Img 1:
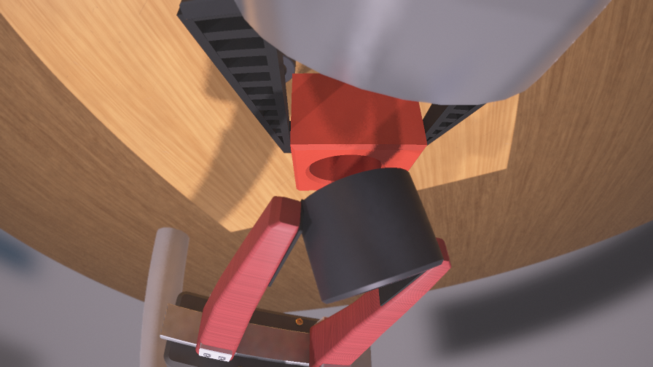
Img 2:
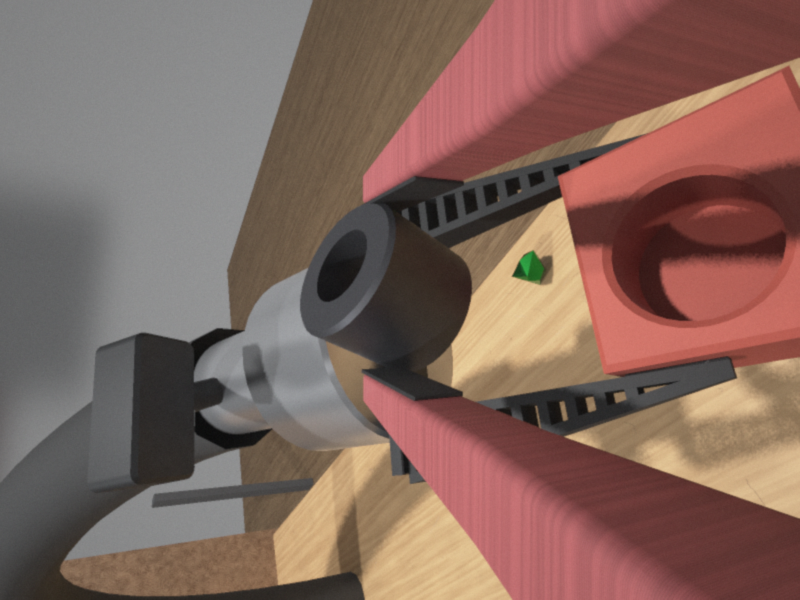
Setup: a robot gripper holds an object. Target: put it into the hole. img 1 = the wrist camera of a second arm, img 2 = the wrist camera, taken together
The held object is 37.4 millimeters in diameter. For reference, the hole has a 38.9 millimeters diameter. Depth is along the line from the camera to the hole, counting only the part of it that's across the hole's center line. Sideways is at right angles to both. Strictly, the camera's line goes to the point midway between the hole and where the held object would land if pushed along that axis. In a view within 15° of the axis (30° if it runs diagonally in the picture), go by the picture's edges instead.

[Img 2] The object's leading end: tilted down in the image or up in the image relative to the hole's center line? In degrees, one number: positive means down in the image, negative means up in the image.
9
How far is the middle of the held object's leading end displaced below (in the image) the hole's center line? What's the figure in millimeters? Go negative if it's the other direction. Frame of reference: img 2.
45.2
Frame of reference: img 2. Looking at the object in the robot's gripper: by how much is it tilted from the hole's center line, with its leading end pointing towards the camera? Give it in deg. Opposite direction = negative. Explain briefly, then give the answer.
Leading end at (420,309)
20 mm back along its center line: (366,279)
If it were straight, that would be at (368,296)
The difference has a component of 10.9 px away from the camera
At about 2.65 px/mm, that's 10.9 / 2.65 = 4.1 mm
Its rear end leans asin(4.1 / 20) = 12° that way, so its leading end points towards the camera
=> 12
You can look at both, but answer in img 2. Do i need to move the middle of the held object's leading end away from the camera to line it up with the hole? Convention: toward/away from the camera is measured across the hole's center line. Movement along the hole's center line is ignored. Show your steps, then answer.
Img 2: leading end at (420,309), hole at (687,245)
Img 1: leading end at (354,197), hole at (345,172)
Let g be the gap along the axis, d the offset away from img 2's camera, and s the offset downward in img 2
s ≈ 45.2 mm
In img 2 it looks 27.8 mm out along the axis: 0.35 g + 0.83 d - 0.44 s = 27.8
In img 1 it looks 8.0 mm out along the axis: 0.93 g - 0.25 d - 0.28 s = 8.0
Solving: g = 33.8 mm, d = 43.2 mm
=> No
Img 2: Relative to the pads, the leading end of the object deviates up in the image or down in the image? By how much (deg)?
Down, 24°
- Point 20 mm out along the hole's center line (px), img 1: (347,208)
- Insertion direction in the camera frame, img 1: [-0.04, -0.94, 0.33]
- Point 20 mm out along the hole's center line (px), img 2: (665,221)
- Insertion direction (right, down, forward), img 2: [0.68, 0.18, 0.71]
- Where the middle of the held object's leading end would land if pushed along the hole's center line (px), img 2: (486,326)
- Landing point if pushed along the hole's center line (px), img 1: (347,105)
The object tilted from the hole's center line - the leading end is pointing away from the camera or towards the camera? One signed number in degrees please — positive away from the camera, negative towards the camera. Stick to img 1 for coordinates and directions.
1
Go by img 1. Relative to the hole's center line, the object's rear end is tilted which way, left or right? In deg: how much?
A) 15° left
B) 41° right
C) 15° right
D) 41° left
C
